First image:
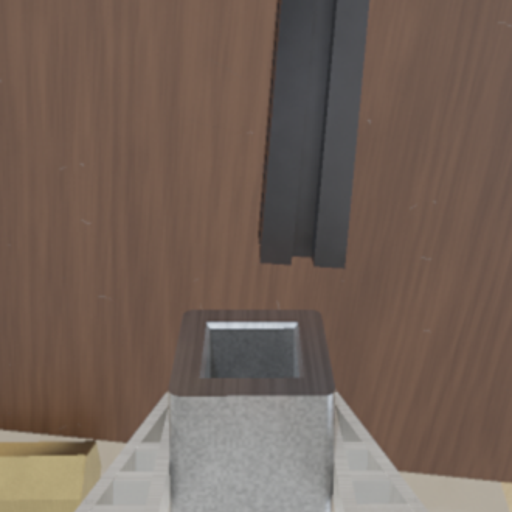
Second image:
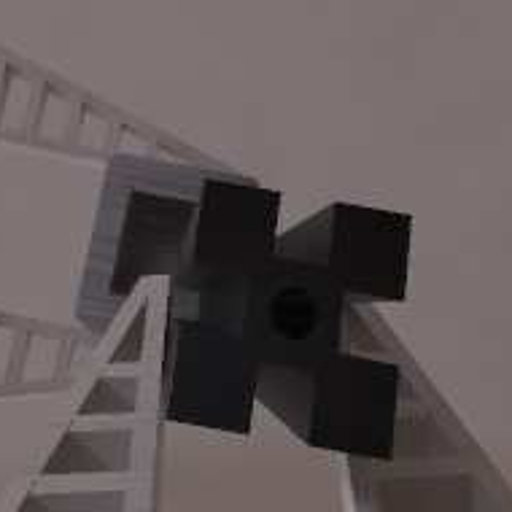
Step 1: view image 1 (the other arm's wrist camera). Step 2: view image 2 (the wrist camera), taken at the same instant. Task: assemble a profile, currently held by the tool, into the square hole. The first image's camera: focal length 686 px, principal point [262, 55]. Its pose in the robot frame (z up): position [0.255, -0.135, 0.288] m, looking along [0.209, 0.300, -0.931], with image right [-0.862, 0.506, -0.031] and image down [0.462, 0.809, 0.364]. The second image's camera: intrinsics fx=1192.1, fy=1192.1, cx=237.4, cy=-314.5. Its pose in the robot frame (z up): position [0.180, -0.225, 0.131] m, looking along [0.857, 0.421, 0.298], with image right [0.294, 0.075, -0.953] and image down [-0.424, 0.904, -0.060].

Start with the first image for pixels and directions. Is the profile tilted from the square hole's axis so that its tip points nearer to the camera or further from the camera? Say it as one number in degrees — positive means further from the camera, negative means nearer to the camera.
-4
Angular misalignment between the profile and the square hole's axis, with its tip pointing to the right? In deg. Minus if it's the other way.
-4
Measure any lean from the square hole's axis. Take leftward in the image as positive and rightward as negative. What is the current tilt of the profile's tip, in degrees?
4°
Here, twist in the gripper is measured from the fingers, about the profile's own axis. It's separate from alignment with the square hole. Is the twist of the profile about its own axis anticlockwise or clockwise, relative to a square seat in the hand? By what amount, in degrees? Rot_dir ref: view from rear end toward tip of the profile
clockwise, 11°
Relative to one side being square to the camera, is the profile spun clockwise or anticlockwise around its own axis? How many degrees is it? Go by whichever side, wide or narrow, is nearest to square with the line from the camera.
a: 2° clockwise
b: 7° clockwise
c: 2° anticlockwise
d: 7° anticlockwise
d
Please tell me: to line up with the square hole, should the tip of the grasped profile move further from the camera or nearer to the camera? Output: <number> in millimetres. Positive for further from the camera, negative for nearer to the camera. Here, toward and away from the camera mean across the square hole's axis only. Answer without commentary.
-10.3
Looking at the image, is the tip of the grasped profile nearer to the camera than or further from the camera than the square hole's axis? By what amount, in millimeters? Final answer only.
further, 10.3 mm
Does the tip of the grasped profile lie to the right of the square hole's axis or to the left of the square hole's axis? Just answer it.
right
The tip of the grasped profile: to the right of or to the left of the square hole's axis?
right
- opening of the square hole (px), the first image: [252, 348]
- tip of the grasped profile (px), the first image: [298, 250]
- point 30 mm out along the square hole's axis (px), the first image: [252, 181]
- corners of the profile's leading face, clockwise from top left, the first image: [257, 234], [333, 239], [345, 268], [259, 263]
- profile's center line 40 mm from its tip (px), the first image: [317, 35]
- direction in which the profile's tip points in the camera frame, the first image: [-0.08, 0.99, 0.08]
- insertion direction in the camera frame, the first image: [-0.01, 0.99, 0.14]
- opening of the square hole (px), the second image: [170, 248]
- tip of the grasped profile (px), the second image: [220, 310]
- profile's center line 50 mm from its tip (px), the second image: [240, 311]
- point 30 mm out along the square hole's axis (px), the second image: [162, 219]
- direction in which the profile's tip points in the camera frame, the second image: [-0.06, 0.46, 0.88]
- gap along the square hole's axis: 13.4 mm
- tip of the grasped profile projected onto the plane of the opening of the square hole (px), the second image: [220, 318]
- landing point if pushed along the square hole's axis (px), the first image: [297, 318]
